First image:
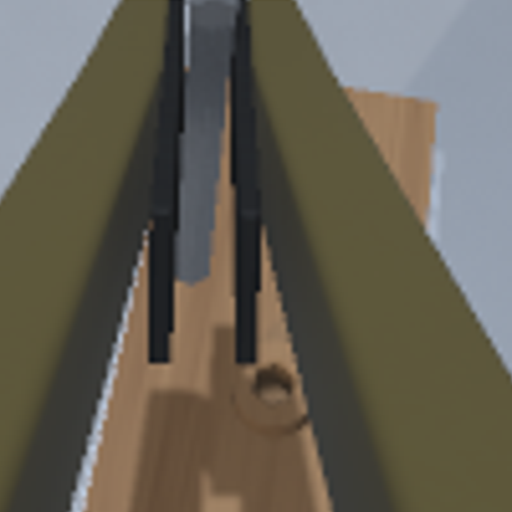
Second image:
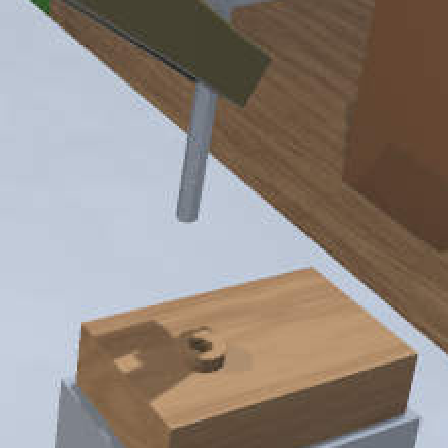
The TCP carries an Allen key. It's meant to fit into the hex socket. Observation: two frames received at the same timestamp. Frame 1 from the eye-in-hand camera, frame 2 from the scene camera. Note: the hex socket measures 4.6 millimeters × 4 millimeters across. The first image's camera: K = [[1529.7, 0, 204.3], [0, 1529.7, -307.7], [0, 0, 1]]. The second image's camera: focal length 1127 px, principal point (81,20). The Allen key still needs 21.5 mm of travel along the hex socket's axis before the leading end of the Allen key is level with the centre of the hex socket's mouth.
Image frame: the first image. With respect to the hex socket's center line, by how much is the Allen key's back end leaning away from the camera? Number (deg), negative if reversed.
0
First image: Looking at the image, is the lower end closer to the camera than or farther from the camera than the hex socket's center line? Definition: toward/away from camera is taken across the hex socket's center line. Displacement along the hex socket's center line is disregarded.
Farther
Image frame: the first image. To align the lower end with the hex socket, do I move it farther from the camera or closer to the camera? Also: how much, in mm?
1 mm closer
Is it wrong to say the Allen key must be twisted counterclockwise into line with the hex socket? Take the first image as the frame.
Yes
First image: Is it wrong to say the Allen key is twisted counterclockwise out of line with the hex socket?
No
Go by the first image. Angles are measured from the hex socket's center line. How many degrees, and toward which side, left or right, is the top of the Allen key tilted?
2 degrees, right
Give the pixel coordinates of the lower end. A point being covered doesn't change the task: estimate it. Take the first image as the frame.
(190,267)
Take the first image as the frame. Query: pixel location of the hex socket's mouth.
(274,382)
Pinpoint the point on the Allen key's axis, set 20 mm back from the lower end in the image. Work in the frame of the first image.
(200,155)
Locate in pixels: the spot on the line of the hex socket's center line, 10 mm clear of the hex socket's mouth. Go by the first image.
(278,336)
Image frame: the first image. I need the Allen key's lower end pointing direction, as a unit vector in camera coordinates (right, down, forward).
[-0.05, 0.75, 0.66]
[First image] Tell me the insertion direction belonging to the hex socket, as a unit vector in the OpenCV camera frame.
[-0.01, 0.76, 0.65]
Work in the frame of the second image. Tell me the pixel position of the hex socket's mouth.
(201,344)
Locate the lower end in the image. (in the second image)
(186,218)
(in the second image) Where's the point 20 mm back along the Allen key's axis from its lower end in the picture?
(201,121)
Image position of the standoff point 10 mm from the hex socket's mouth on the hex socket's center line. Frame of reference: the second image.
(208,297)
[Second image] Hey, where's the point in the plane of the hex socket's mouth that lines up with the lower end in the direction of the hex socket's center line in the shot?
(173,317)
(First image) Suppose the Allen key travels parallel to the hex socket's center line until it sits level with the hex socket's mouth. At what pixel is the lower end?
(190,370)
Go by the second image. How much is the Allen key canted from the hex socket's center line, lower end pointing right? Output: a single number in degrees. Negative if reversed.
-1
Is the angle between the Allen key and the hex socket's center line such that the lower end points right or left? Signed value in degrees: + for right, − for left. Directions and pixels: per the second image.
-1
